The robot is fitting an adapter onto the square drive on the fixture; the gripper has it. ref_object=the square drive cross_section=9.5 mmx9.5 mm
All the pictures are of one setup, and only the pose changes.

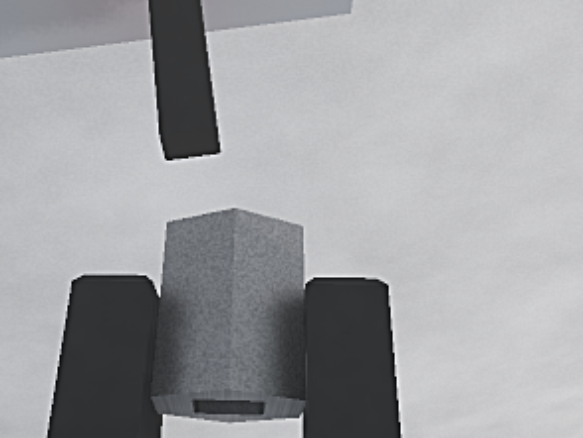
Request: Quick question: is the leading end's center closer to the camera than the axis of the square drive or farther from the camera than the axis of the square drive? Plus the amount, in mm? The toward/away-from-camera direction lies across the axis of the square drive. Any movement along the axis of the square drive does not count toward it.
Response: Farther, 1.6 mm

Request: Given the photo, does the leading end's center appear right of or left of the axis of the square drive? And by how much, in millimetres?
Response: Right, 5.2 mm

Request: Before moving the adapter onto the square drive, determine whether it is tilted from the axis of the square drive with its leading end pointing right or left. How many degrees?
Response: Right, 9°
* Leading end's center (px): (234, 237)

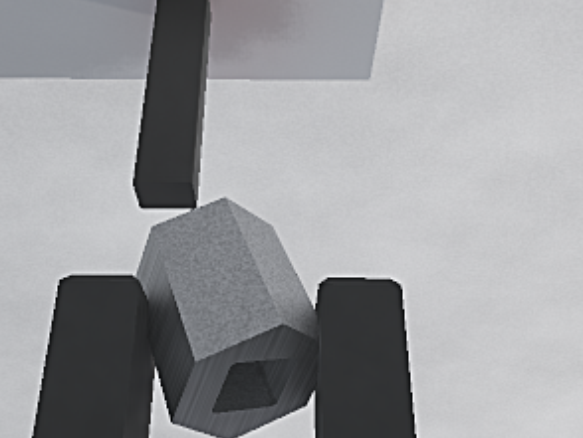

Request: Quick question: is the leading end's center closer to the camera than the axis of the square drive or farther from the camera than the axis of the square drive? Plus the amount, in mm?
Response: Farther, 3.1 mm

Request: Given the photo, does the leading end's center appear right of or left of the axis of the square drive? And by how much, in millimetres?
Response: Right, 6.7 mm

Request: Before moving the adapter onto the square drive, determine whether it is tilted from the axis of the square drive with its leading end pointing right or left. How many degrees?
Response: Left, 18°
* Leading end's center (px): (203, 252)

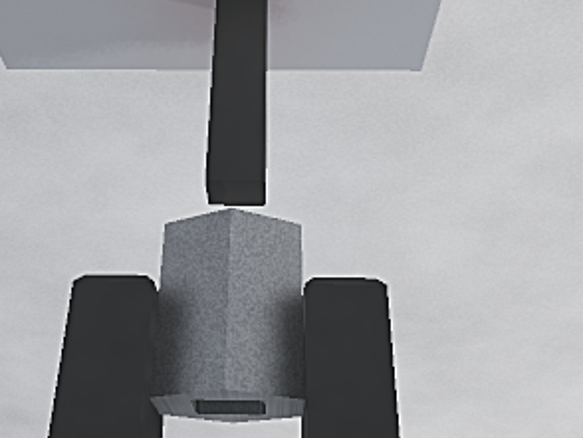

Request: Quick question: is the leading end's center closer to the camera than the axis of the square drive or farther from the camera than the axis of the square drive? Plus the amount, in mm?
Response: 0.0 mm

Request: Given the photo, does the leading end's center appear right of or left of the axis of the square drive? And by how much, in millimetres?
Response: 0.0 mm

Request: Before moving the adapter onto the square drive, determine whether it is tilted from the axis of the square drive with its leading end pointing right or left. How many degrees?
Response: 0°
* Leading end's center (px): (234, 237)

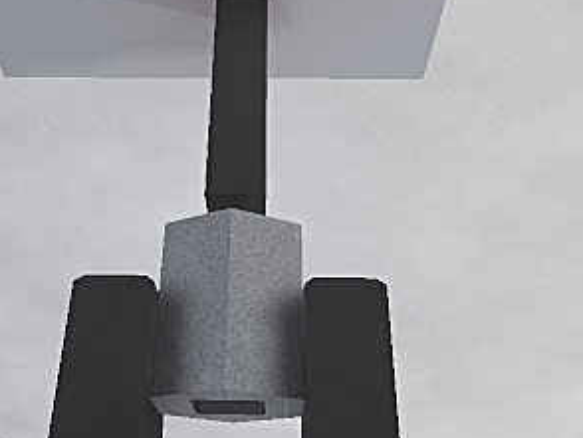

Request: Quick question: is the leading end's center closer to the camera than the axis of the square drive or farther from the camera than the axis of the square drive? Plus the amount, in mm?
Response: 0.0 mm

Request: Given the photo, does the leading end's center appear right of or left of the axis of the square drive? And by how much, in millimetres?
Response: 0.0 mm

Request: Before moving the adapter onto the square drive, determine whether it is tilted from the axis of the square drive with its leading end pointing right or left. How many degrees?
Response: 0°
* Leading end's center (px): (234, 237)

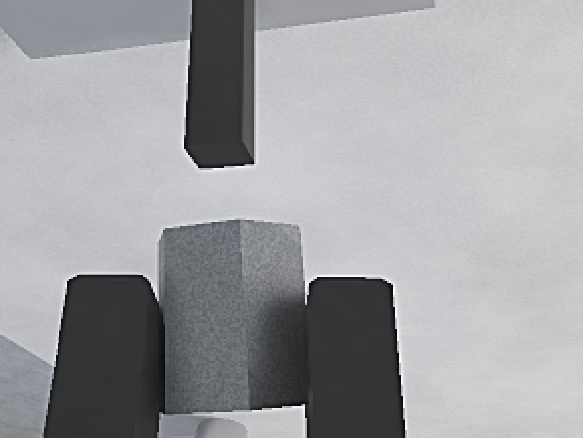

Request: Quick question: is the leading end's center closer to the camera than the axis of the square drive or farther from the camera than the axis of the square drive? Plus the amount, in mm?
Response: Farther, 1.7 mm

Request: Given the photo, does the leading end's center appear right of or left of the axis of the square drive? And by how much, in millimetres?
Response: Right, 1.3 mm

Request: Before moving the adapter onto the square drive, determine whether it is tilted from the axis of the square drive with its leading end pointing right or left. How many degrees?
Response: Left, 4°
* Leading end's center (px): (226, 233)

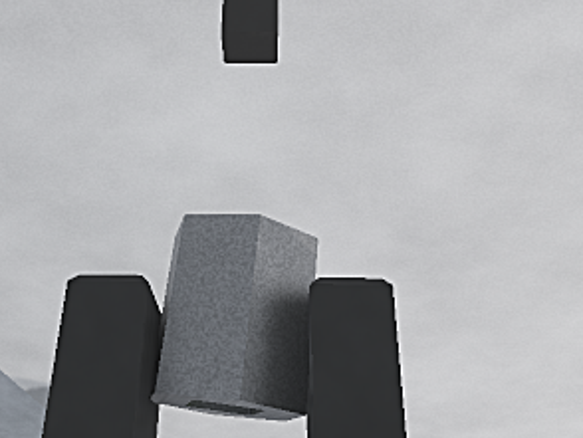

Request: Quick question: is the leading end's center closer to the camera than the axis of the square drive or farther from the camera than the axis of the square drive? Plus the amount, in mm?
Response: Farther, 7.2 mm

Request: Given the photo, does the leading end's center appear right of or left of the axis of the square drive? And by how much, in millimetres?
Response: Left, 0.1 mm

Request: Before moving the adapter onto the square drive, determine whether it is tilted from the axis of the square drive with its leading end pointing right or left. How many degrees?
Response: Right, 5°
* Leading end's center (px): (244, 236)
